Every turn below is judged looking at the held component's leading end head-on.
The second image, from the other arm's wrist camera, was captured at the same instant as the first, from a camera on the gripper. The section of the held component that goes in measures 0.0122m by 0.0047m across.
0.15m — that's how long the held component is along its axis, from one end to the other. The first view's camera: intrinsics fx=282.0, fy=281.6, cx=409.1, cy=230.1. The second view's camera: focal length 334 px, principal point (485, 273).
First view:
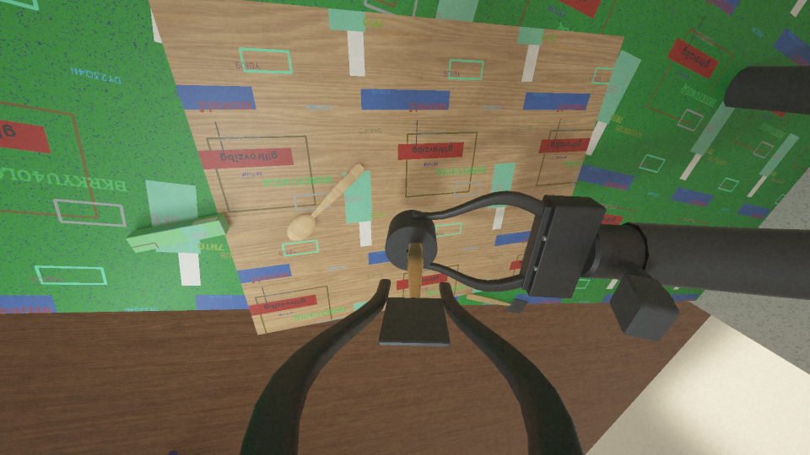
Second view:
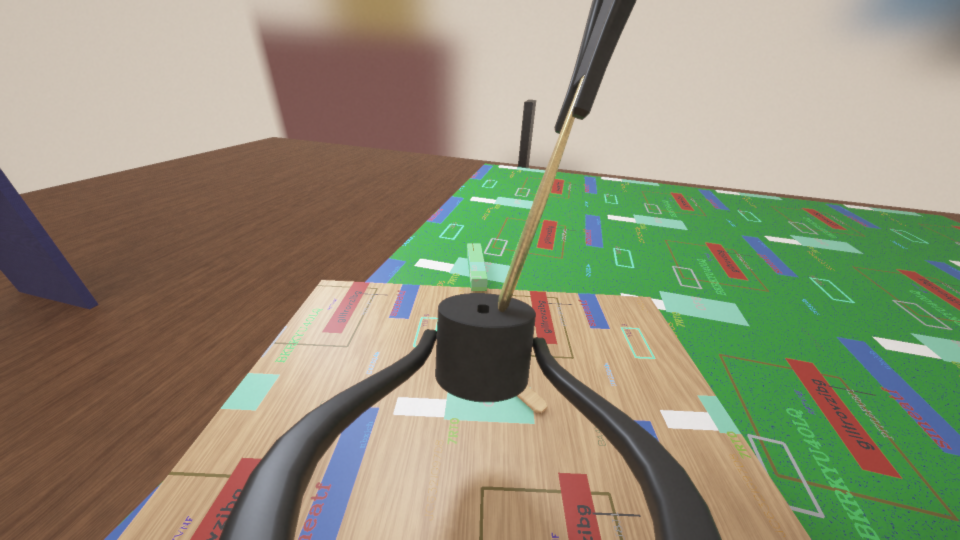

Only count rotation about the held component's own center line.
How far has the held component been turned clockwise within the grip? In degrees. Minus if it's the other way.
2
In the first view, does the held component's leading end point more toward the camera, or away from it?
Away
